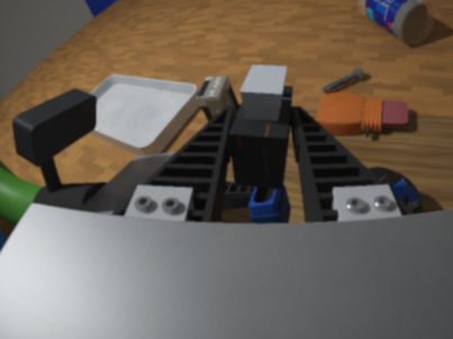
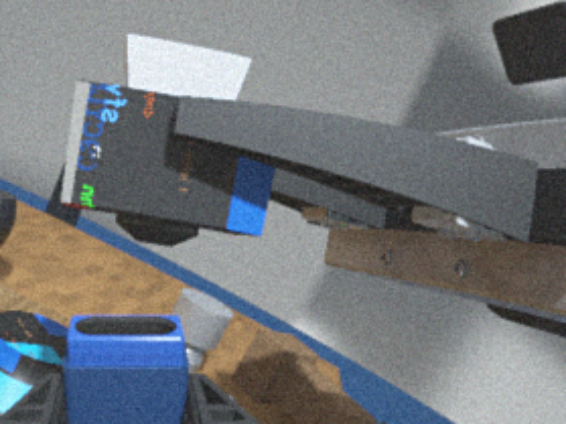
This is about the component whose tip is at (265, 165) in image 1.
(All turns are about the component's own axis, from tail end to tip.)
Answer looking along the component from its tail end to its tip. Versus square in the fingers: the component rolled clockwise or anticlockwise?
Clockwise
